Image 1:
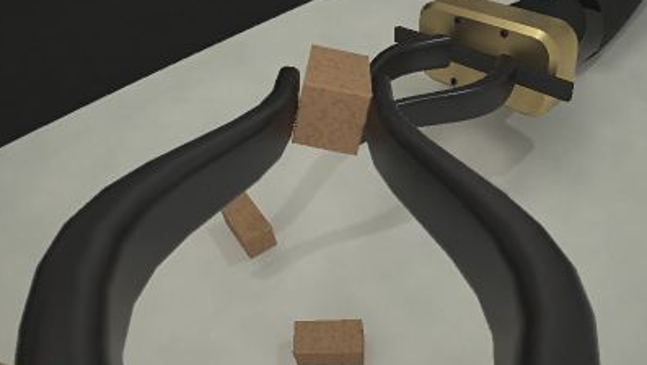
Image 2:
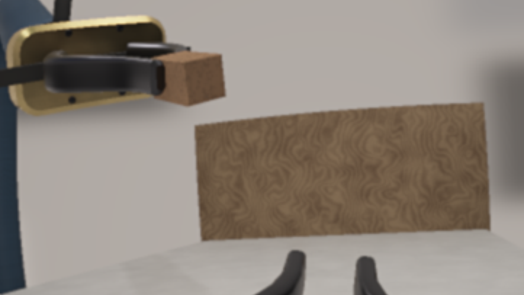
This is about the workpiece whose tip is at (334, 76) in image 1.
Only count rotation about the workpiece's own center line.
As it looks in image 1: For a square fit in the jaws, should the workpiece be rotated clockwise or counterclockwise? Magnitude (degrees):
Counterclockwise, 7 deg
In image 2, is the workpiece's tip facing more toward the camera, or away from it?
Toward
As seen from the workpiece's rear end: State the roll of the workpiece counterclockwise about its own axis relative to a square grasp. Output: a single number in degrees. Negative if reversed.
-7
